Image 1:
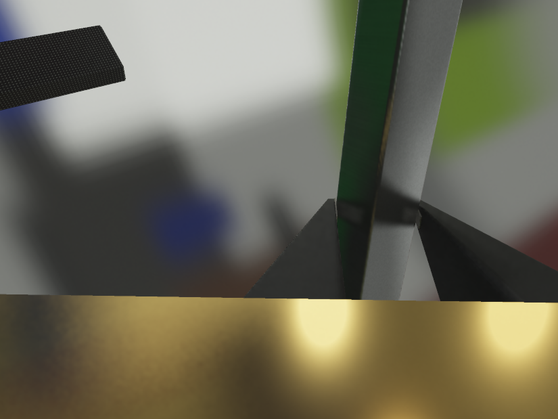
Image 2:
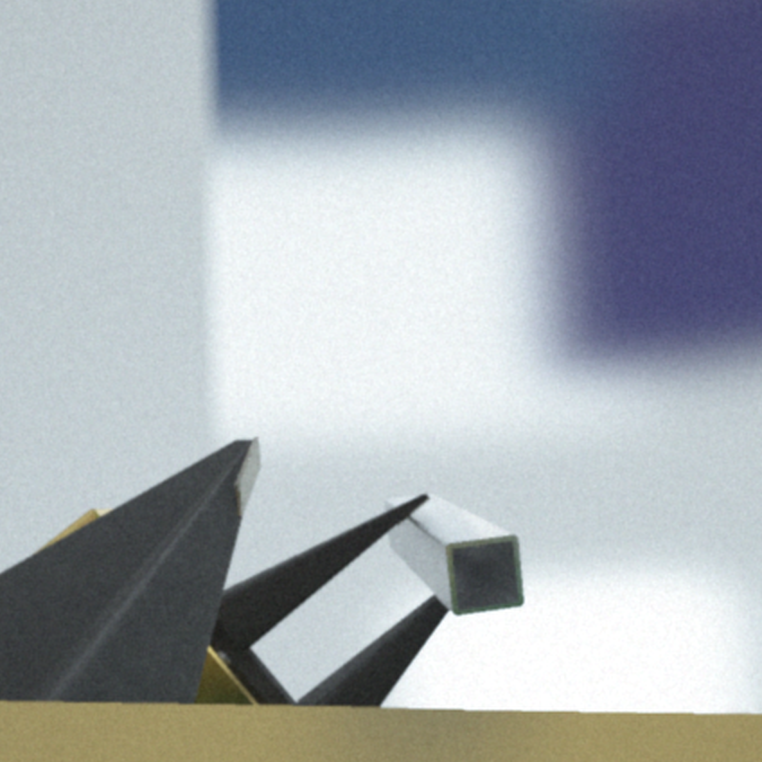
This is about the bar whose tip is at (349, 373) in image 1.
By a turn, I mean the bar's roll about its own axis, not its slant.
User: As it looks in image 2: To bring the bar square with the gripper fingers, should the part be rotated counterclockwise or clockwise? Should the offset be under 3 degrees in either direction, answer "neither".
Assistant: counterclockwise

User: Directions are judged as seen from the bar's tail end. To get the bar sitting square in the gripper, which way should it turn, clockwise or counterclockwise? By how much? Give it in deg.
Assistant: clockwise, 32 degrees

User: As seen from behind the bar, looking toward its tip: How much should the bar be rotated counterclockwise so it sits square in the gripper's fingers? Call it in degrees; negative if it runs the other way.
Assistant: -32

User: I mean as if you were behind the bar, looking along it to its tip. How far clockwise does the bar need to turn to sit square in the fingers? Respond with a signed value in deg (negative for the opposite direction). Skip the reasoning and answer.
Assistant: 32
